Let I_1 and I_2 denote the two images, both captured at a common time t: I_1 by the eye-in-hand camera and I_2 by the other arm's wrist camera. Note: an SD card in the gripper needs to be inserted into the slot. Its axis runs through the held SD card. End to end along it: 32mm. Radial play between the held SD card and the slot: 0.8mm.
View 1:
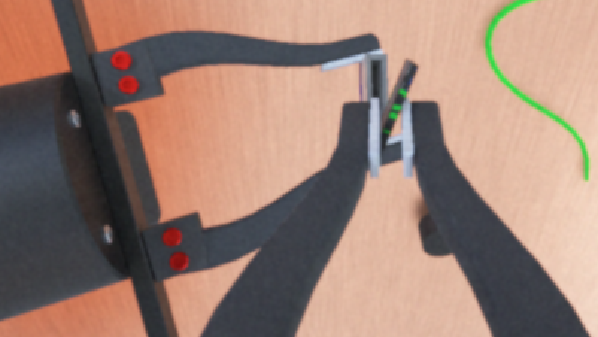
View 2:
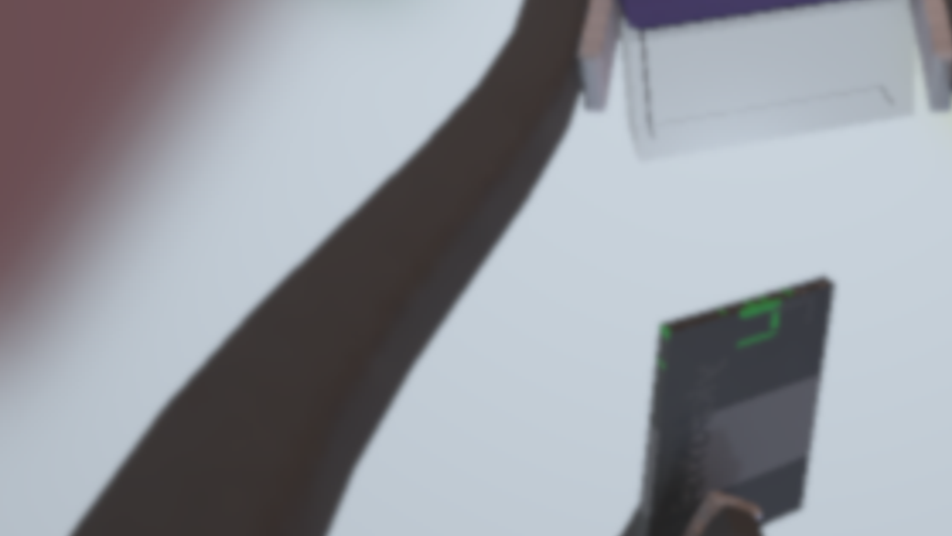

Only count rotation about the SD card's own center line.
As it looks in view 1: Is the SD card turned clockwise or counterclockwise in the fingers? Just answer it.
Clockwise
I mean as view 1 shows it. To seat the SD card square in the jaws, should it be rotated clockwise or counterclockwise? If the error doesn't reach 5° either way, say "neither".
Counterclockwise
